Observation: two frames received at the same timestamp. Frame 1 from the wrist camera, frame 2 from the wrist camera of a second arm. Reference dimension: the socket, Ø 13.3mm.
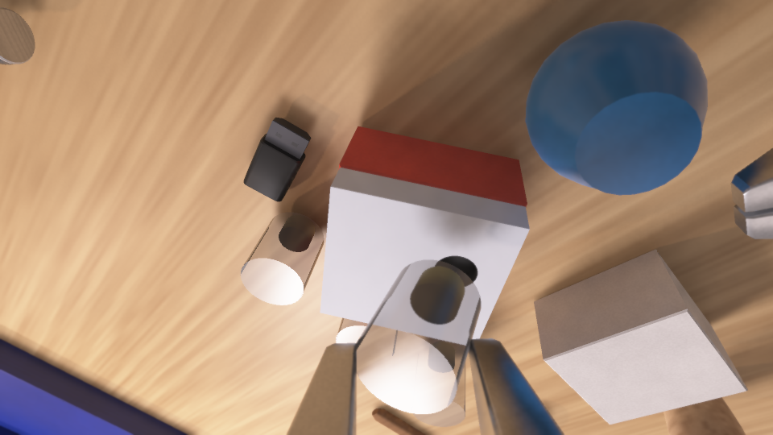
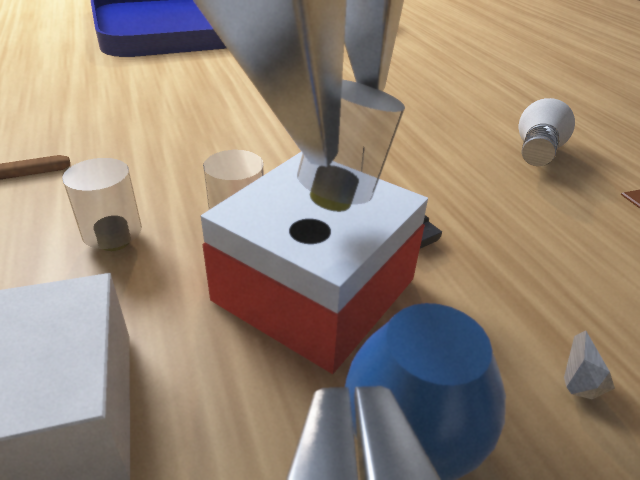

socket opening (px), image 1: (455, 272)
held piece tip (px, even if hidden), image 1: (442, 285)
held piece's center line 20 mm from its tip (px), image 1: (421, 332)
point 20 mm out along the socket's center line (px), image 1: (453, 324)
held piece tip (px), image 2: (329, 201)
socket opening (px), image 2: (310, 231)
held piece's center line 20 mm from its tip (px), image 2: (349, 140)
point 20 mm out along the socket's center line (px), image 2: (311, 176)
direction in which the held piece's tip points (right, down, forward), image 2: [-0.26, 0.83, 0.50]
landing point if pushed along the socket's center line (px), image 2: (328, 228)
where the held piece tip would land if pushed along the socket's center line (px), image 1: (444, 260)
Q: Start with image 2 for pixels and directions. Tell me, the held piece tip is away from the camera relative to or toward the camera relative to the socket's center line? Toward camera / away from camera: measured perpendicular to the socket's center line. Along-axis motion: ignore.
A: away
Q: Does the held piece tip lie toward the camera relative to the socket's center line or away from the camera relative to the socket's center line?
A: away
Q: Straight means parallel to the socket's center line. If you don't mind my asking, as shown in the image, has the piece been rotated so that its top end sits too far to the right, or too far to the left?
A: Its top end sits 13° too far to the right.
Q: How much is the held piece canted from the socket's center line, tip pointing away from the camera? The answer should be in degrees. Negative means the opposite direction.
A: -8
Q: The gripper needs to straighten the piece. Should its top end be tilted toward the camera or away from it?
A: toward
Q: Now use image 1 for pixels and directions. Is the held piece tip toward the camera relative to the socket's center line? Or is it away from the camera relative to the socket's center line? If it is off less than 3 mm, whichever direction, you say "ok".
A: toward
